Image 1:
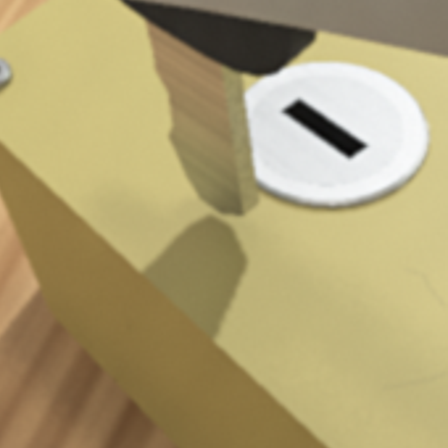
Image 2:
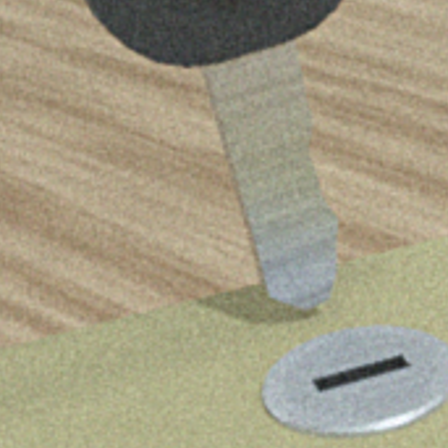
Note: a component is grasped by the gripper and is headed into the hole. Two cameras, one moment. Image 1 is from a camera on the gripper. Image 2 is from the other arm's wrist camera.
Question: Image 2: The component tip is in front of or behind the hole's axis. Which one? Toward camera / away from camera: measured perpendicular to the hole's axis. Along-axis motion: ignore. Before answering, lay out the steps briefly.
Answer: Image 2: tip at (312, 300), hole at (361, 373)
Image 1: tip at (218, 200), hole at (323, 128)
Let g be the gap along the axis, d the offset away from image 2's camera, and s the offset to the right in image 2
s ≈ -3.6 mm
In image 2 it looks 8.3 mm out along the axis: 0.85 g + 0.52 d + 0.01 s = 8.3
In image 1 it looks -11.2 mm across the axis (right is positive): -0.91 d - 0.42 s = -11.2
Solving: g = 1.3 mm, d = 14.0 mm
Final answer: behind

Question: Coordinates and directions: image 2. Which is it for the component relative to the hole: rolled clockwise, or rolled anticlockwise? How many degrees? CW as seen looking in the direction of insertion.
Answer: 6 degrees anticlockwise

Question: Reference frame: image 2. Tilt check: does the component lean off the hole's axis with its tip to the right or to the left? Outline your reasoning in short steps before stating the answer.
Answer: Tip at (312, 300)
30 mm back along its center line: (243, 31)
If it were straight, that would be at (266, 24)
The difference has a component of 23.8 px to the left
At about 10.98 px/mm, that's 23.8 / 10.98 = 2.2 mm
Its tail end leans asin(2.2 / 30) = 4° that way, so its tip points to the right
Final answer: right

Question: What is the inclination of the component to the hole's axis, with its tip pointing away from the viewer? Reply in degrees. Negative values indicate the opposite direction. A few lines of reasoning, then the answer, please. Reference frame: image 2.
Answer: Tip at (312, 300)
30 mm back along its center line: (243, 31)
If it were straight, that would be at (266, 24)
The difference has a component of 3.7 px toward the viewer
At about 3.43 px/mm, that's 3.7 / 3.43 = 1.1 mm
Its tail end leans asin(1.1 / 30) = 2° that way, so its tip points away from the viewer
Final answer: 2
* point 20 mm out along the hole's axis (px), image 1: (298, 1)
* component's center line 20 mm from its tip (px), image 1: (198, 84)
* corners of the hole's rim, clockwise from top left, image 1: (279, 111), (299, 97), (370, 146), (349, 160)
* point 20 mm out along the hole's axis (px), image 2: (333, 188)
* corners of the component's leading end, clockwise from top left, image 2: (296, 301), (320, 291), (328, 300), (305, 310)
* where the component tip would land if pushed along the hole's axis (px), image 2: (314, 311)
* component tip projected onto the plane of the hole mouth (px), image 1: (220, 206)
